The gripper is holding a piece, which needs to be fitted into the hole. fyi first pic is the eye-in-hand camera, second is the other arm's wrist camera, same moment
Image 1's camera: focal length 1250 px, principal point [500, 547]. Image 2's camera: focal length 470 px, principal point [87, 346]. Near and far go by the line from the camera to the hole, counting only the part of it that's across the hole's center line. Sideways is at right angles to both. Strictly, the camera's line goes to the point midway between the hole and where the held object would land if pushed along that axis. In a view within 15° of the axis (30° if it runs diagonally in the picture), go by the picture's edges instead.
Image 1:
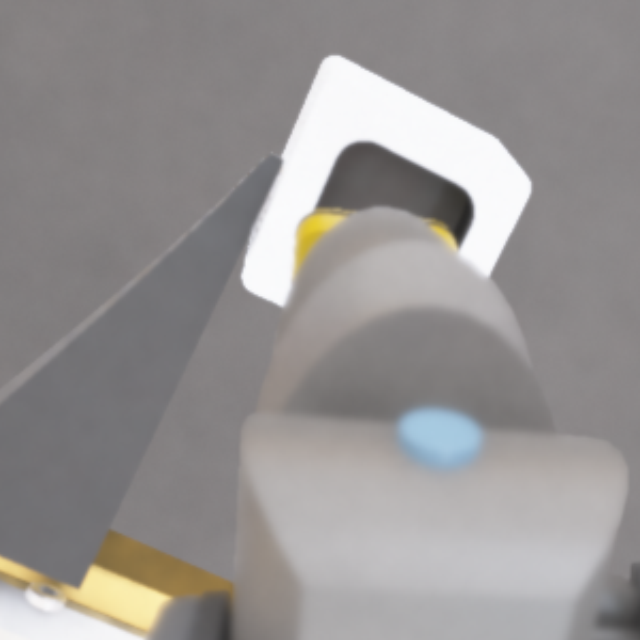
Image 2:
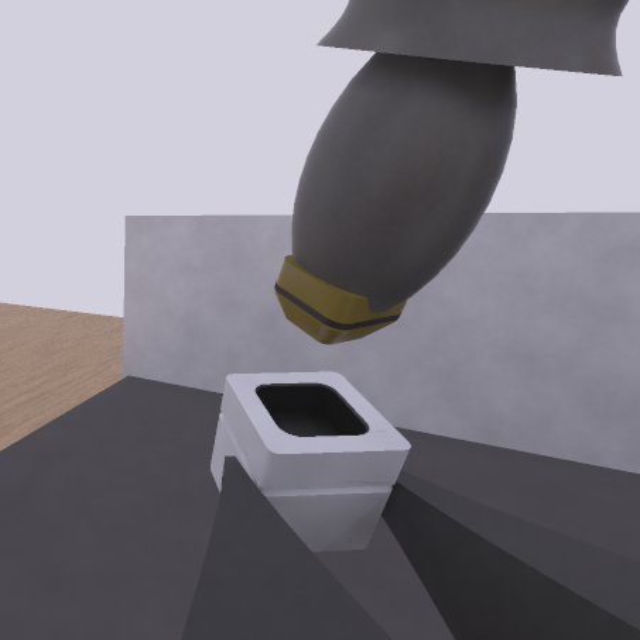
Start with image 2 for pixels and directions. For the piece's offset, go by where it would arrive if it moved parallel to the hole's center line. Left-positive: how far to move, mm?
-1.4 mm
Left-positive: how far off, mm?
1.4 mm
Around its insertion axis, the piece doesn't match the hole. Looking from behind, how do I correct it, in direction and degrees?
Clockwise by 20°
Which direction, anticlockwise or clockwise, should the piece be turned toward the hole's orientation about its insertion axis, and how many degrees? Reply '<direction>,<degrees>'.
clockwise,20
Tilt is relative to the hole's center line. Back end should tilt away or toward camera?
away
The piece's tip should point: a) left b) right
b
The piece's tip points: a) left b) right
a
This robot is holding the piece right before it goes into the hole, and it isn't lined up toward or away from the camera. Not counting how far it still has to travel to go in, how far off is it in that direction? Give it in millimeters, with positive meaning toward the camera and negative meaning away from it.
+2.5 mm
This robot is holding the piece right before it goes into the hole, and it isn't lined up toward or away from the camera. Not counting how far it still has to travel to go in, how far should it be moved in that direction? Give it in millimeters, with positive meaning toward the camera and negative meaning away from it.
-2.5 mm
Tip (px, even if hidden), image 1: [368, 274]
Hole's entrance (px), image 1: [386, 232]
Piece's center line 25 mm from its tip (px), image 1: [380, 377]
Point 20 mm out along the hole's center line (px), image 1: [395, 274]
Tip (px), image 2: [323, 325]
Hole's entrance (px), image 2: [308, 407]
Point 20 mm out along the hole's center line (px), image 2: [334, 320]
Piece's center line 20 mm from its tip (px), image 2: [369, 219]
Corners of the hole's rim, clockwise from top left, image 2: [252, 385], [328, 383], [374, 433], [285, 436]
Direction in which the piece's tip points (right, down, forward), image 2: [-0.08, 0.82, 0.57]
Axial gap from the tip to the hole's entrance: 19.6 mm
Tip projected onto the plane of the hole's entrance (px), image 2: [299, 411]
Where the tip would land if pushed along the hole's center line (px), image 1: [362, 233]
